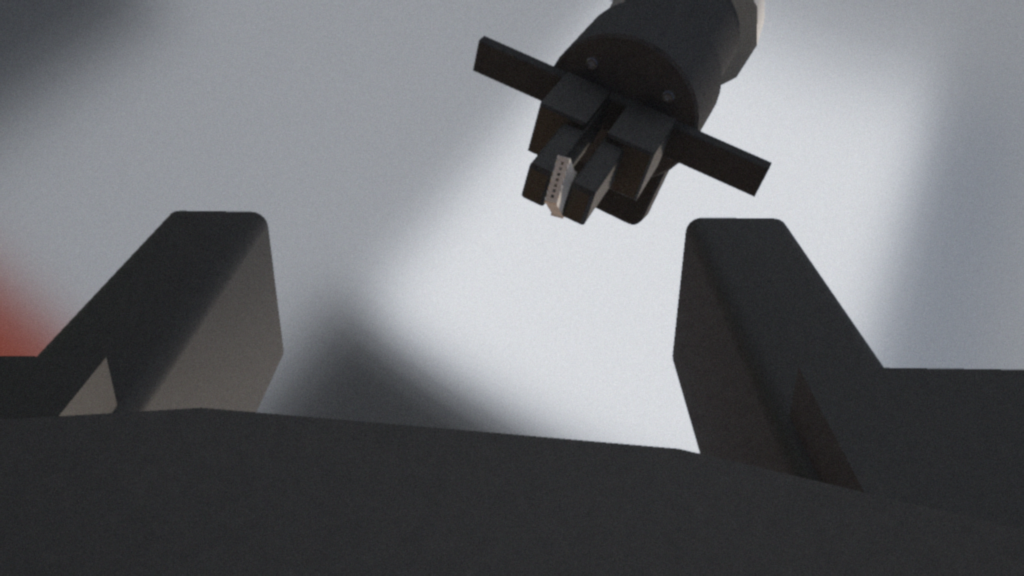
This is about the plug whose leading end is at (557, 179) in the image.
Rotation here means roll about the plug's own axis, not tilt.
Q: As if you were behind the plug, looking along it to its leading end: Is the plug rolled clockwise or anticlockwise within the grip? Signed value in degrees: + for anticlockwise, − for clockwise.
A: -10.2
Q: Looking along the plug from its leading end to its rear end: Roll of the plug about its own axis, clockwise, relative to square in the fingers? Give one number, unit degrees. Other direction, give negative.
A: -10.2
